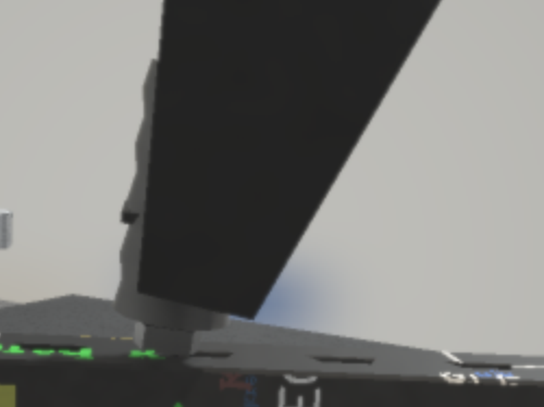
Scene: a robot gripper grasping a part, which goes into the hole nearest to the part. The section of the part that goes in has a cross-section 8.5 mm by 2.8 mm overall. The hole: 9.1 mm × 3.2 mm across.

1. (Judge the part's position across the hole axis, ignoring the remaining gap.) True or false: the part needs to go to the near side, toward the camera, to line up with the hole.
False
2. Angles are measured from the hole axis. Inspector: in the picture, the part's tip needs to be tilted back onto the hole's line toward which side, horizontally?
Right
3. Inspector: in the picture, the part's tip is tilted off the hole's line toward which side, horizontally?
Left
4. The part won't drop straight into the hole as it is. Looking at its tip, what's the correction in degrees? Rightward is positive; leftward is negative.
+5°
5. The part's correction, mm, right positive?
4 mm
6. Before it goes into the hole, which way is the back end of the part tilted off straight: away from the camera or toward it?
The back end is tilted 5° toward the camera.
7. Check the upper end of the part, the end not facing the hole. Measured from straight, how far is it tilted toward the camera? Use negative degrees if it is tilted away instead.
5°
